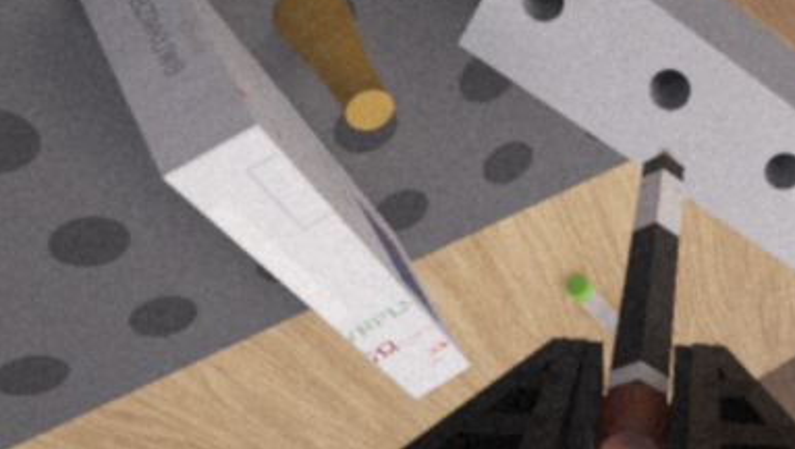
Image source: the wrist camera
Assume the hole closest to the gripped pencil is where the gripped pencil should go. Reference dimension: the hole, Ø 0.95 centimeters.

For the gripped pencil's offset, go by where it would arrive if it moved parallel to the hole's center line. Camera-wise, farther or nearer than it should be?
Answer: Farther
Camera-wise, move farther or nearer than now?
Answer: Nearer
